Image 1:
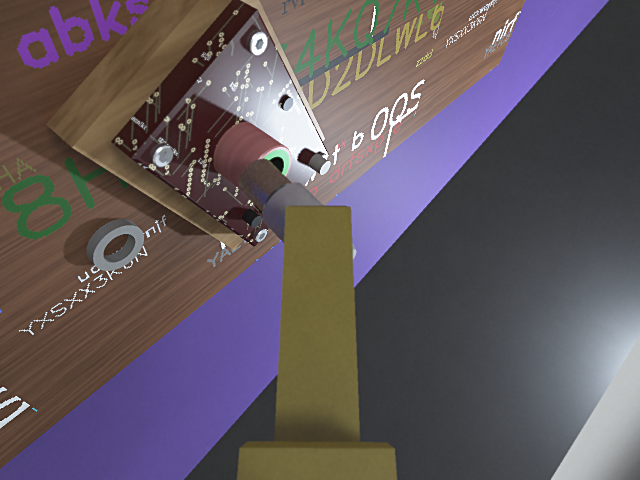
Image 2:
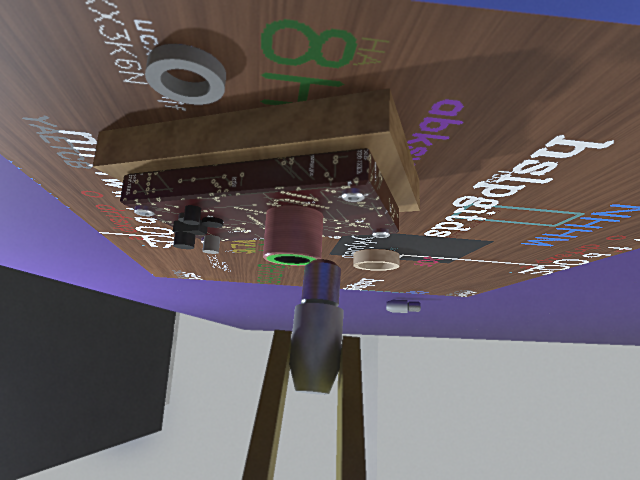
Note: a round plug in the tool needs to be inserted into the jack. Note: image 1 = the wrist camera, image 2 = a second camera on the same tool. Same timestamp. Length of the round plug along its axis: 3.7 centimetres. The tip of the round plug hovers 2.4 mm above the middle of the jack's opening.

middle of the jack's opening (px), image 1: [270, 173]
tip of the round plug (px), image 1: [251, 171]
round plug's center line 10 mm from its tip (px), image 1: [274, 194]
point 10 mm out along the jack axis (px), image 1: [294, 190]
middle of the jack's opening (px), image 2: [292, 259]
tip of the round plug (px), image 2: [323, 263]
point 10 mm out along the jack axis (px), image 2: [290, 291]
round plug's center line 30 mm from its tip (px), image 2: [314, 366]
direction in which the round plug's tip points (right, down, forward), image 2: [0.09, -0.92, 0.37]
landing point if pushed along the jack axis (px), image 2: [323, 255]
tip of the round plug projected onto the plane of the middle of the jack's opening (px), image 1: [245, 167]
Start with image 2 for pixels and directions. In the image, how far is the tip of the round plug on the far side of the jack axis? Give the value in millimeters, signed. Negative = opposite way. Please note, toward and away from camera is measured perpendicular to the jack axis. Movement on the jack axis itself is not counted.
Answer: -8.2
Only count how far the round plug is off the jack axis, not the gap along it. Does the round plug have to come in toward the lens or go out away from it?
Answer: out
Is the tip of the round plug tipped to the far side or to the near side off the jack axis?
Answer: far side
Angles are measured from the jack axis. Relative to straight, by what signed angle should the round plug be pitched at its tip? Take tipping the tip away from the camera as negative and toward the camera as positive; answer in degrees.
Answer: +7°
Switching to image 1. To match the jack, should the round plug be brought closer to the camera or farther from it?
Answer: Farther
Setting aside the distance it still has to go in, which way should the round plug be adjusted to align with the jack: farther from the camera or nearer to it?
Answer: Farther
